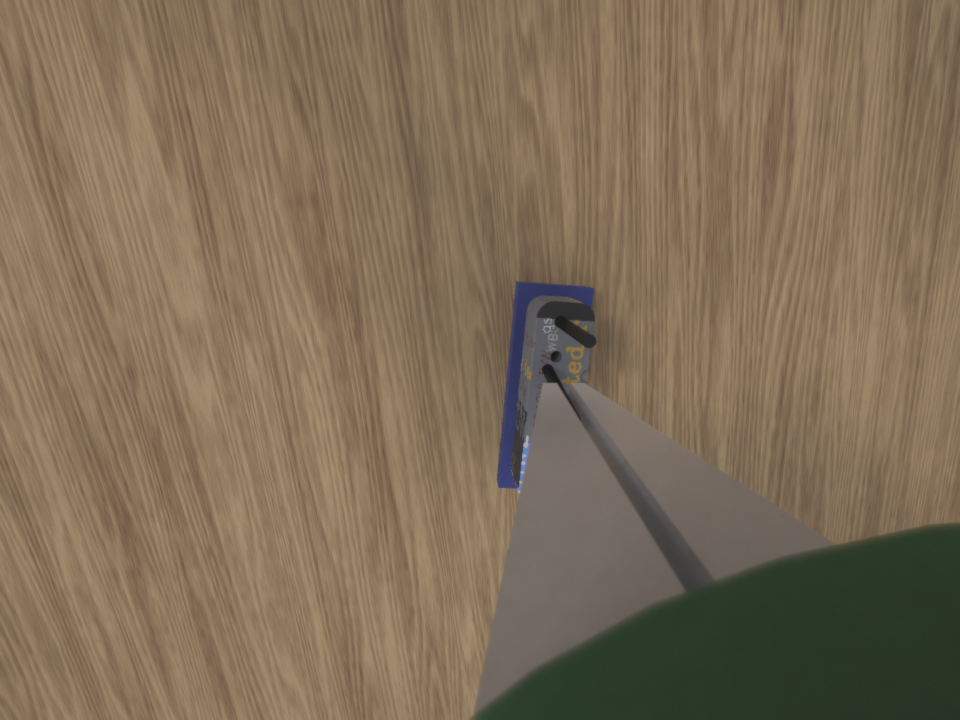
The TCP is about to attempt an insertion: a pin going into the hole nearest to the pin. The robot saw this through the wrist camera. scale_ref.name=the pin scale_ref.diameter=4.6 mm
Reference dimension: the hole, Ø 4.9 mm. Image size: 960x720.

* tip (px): [547, 369]
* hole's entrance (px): [556, 356]
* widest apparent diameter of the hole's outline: 12 px
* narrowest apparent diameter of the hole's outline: 11 px
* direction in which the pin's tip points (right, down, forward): [0.00, -0.26, 0.97]
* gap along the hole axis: 1.6 mm
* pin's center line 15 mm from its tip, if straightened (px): [556, 379]
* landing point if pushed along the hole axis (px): [546, 368]
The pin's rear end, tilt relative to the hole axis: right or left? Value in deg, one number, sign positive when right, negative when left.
-5
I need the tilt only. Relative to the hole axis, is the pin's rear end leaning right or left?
left
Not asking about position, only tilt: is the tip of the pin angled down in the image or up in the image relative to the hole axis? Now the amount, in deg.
0°
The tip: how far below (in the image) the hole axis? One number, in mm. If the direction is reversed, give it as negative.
4.8
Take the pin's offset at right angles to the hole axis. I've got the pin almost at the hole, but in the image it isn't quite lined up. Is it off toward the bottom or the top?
bottom
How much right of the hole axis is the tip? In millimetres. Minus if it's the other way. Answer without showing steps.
-3.8
